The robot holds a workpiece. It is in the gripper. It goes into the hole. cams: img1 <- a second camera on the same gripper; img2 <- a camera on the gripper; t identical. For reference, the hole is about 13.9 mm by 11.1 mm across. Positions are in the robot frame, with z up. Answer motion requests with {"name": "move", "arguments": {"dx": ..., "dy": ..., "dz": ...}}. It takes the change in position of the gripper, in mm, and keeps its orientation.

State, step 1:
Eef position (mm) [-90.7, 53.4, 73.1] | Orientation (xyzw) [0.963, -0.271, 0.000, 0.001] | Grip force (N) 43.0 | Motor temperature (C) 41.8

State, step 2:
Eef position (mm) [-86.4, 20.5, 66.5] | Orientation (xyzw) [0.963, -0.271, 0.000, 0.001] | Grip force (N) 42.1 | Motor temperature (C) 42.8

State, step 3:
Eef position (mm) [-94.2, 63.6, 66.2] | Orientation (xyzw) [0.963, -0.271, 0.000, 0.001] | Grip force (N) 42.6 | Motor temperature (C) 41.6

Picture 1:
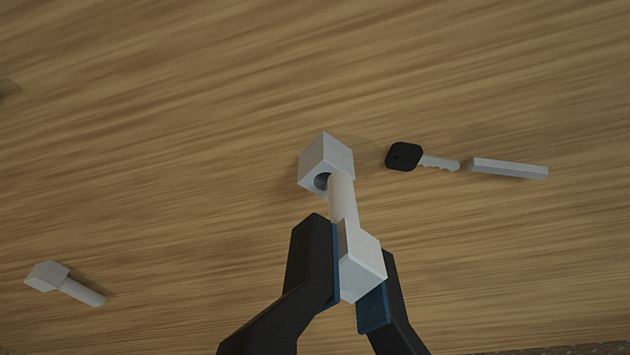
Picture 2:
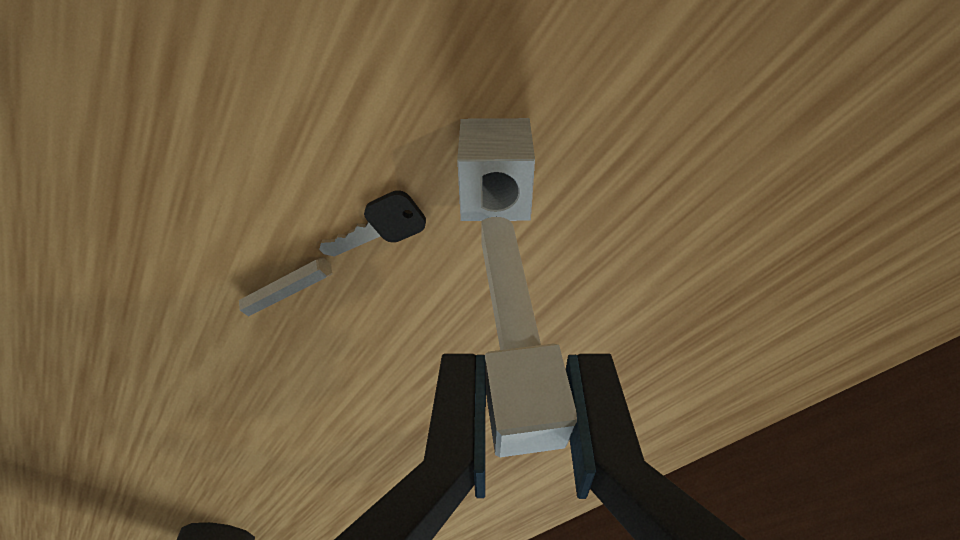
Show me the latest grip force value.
42.6 N

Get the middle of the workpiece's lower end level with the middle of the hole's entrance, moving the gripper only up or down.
{"name": "move", "arguments": {"dx": 0.0, "dy": 0.0, "dz": -6.2}}

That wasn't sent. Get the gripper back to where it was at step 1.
{"name": "move", "arguments": {"dx": 3.5, "dy": -10.2, "dz": 6.9}}

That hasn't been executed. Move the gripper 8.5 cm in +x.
{"name": "move", "arguments": {"dx": 85.0, "dy": 0.0, "dz": 0.0}}
